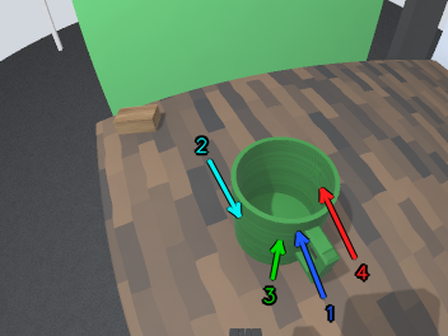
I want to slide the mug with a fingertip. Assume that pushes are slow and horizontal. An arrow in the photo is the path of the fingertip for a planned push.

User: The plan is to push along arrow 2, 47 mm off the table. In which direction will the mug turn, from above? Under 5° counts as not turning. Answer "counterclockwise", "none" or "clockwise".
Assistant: counterclockwise
